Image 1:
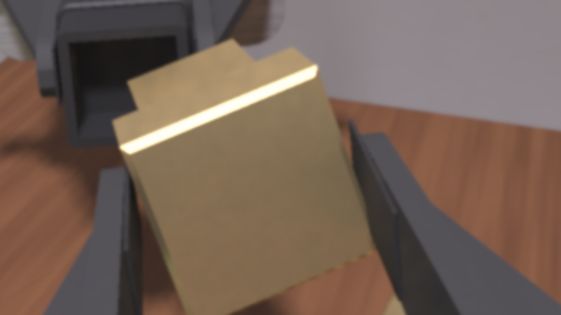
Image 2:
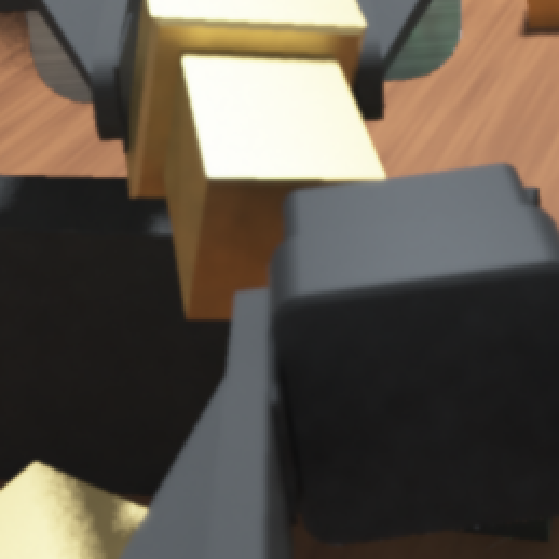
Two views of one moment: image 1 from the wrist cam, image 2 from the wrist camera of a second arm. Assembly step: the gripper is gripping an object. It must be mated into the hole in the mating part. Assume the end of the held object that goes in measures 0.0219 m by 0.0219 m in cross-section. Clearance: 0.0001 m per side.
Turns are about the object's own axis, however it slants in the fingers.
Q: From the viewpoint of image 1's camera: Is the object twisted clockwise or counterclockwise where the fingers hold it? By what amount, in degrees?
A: 12° counterclockwise
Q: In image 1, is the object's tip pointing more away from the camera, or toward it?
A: Away
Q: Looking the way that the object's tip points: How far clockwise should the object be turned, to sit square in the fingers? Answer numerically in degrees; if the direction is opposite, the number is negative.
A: 12
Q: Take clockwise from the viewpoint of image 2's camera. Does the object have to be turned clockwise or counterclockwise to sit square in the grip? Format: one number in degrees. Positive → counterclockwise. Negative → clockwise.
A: 12
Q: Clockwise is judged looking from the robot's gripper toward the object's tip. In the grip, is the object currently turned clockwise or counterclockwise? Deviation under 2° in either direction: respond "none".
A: Counterclockwise
